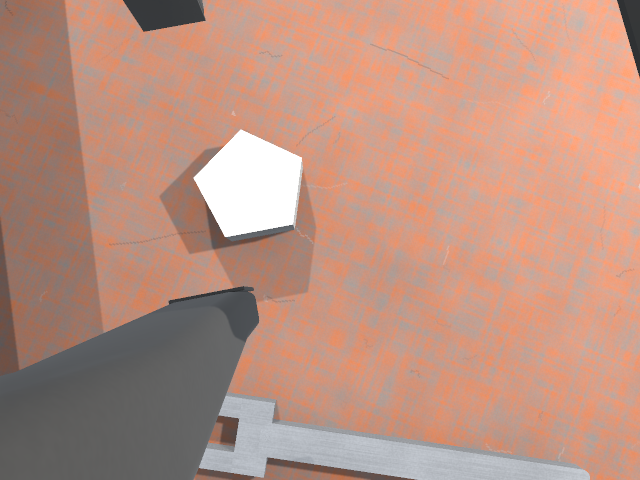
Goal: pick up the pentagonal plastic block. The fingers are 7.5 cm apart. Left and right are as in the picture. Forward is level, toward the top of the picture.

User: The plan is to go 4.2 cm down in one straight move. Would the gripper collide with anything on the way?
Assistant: No.
